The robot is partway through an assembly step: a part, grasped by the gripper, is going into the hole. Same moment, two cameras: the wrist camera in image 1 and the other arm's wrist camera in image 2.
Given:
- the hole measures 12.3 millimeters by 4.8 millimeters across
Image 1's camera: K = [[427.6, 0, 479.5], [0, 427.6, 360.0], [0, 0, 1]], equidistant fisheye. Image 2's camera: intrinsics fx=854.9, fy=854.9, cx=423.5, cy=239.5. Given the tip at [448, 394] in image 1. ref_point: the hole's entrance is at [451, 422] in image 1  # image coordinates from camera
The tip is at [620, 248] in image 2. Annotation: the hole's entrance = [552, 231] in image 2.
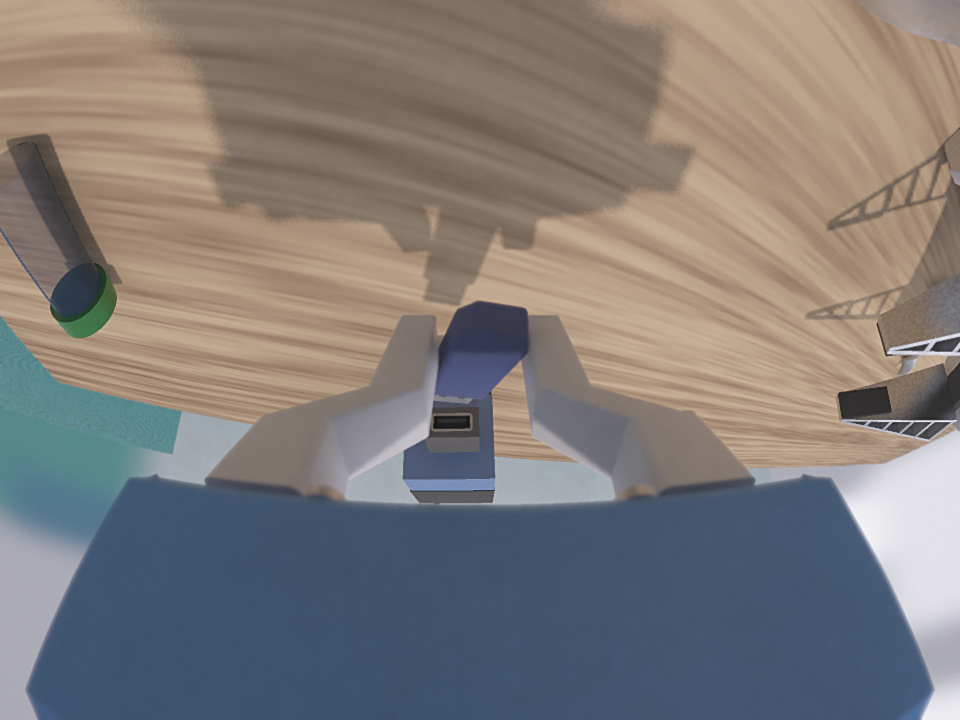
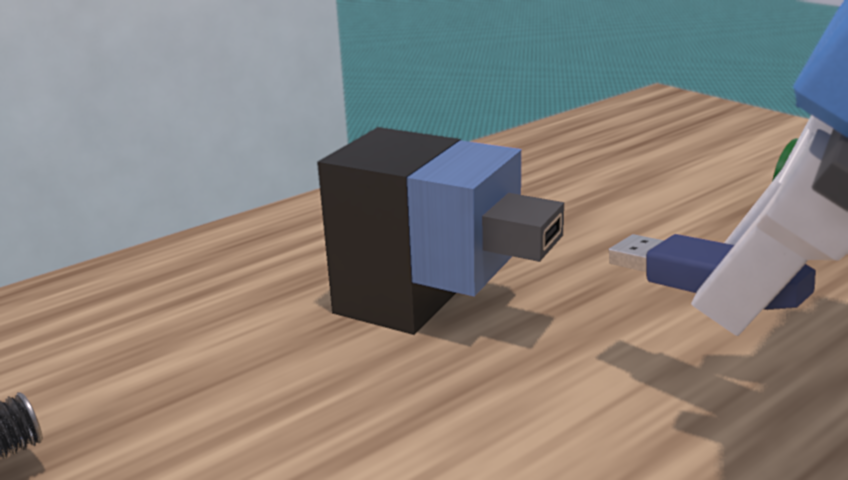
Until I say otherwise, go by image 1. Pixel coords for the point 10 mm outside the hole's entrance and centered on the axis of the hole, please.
[449, 411]

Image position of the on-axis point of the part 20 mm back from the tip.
[464, 371]

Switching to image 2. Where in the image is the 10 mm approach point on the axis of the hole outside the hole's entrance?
[586, 237]

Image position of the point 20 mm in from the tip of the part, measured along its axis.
[688, 263]

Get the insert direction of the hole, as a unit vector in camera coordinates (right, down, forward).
[-0.88, -0.18, 0.45]

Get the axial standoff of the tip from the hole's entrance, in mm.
20

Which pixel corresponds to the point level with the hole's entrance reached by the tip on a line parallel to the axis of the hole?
[552, 235]

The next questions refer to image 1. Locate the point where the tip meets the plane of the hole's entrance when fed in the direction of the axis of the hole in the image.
[452, 418]

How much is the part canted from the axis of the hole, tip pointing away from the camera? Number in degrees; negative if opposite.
9.2

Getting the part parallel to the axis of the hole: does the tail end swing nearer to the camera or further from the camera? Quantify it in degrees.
9.2° further

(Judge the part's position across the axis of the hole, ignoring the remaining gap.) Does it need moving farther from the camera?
No.

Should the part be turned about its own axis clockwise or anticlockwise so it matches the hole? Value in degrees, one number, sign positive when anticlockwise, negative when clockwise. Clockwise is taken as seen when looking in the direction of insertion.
1.3

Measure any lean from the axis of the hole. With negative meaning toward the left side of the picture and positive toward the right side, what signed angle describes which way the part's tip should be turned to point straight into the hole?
+14.1°

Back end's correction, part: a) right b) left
b

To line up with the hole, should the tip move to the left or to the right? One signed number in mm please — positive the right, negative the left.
0

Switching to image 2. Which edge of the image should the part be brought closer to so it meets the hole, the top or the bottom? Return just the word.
top

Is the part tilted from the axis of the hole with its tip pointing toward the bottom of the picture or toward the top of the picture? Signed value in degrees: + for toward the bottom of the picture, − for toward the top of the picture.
-1.2
